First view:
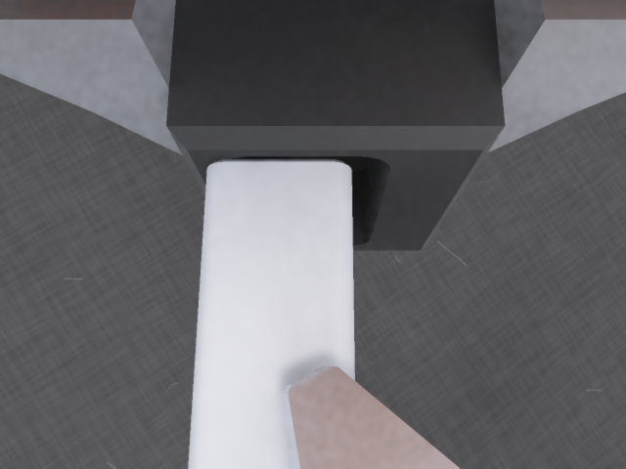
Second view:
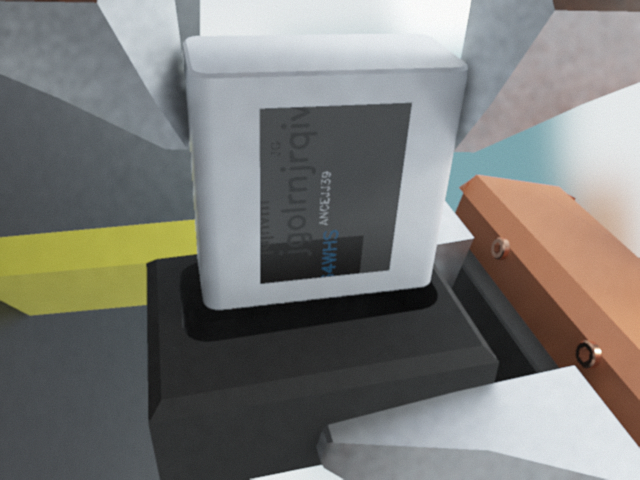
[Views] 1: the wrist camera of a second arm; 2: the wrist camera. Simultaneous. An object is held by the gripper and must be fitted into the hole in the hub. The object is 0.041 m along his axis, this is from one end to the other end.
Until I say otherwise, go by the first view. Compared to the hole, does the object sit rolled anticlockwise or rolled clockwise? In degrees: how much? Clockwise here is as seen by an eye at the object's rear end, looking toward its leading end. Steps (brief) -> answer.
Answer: Across its leading end, its midline runs from [231, 213] to [343, 213]
Matched to the hole, that would run from [231, 213] to [343, 213]
So it's rolled about 0°
So: 0 degrees
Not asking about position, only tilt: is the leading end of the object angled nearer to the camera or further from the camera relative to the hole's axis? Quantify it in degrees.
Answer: further, 2 degrees
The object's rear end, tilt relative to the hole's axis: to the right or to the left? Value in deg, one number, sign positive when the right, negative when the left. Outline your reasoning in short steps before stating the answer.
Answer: Leading end at [287, 213]
30 mm back along its center line: [283, 412]
If it were straight, that would be at [284, 412]
The difference has a component of 0.3 px to the left
At about 7.03 px/mm, that's 0.3 / 7.03 = 0.0 mm
Its rear end leans asin(0.0 / 30) = 0° that way
So: 0
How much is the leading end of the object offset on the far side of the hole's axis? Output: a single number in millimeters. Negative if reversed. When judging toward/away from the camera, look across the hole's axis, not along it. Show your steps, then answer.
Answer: The first view: leading end at [287, 213], hole at [308, 211]
The second view: leading end at [312, 269], hole at [307, 284]
Let g be the gap along the axis, d the offset away from the first view's camera, and s the offset to the right in the first view
s ≈ -3.3 mm
In the first view it looks 0.4 mm out along the axis: 0.95 g + 0.3 d + 0.01 s = 0.4
In the second view it looks 1.1 mm across the axis (right is positive): -0.99 d + 0.17 s = 1.1
Solving: g = 1.0 mm, d = -1.7 mm
So: -1.7
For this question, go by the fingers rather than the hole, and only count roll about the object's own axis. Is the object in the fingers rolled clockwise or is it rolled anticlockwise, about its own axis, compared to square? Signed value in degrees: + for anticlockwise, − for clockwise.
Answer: 13
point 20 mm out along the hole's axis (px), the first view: [307, 337]
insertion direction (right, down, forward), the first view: [0.00, -0.96, 0.27]
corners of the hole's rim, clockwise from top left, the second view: [177, 264], [403, 236], [446, 305], [184, 346]
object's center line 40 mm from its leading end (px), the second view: [324, 56]
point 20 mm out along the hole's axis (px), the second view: [307, 189]
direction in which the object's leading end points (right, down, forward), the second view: [-0.06, 0.84, 0.54]
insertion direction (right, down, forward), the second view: [-0.02, 0.83, 0.55]
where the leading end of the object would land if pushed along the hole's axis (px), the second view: [312, 273]
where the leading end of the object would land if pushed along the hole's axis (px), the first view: [287, 207]
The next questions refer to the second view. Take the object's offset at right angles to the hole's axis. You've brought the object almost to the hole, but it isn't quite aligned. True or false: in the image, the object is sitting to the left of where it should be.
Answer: False
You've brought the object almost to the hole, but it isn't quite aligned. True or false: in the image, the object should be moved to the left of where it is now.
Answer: True
